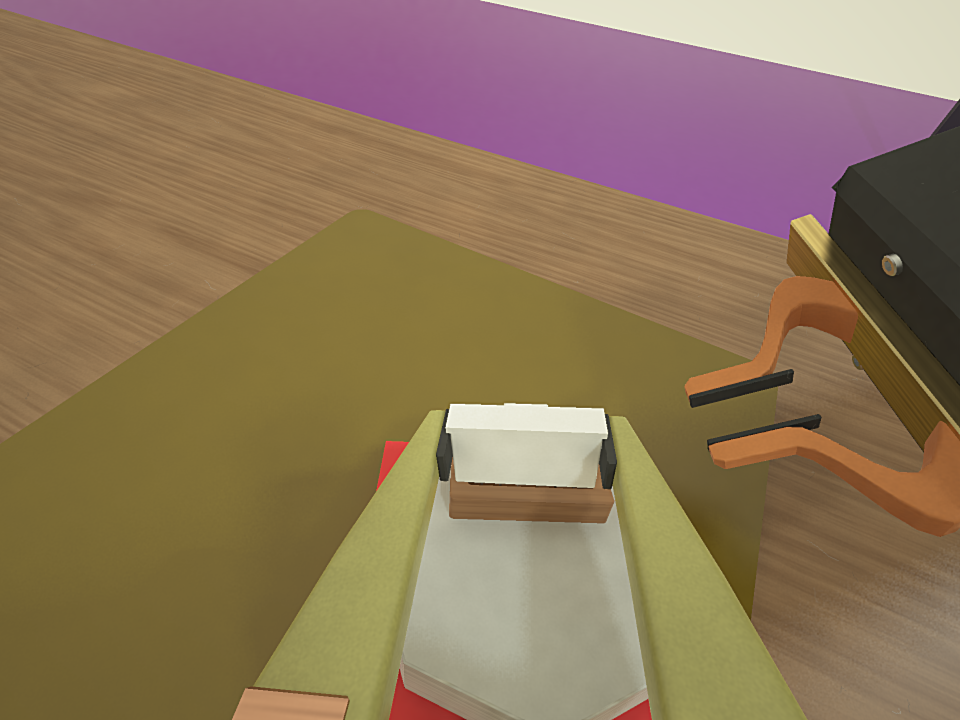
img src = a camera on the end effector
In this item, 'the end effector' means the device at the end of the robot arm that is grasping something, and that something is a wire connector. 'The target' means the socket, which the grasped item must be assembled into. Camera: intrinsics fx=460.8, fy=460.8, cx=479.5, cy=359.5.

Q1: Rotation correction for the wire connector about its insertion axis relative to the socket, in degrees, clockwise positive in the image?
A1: -6.5

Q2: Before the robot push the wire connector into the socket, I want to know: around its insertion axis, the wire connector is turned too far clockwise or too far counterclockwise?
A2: Too far clockwise

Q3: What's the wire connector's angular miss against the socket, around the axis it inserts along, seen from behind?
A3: 6.5 degrees clockwise

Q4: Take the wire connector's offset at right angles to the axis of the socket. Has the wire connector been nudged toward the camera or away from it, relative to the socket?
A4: Toward it

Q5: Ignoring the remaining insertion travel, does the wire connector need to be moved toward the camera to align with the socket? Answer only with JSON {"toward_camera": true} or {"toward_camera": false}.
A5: {"toward_camera": false}

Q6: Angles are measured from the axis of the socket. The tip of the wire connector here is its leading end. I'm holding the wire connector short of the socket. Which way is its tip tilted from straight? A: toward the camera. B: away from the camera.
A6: B

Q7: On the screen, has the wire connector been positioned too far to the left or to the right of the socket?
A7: It has been positioned too far to the left.

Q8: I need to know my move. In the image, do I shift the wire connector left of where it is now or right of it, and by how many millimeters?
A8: Right of it, 1.8 mm

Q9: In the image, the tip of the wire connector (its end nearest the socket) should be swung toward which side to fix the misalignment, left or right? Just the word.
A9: left

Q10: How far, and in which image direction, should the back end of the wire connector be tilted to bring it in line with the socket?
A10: 6.9° to the right

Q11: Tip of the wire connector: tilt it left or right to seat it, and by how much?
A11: Left by 6.9°
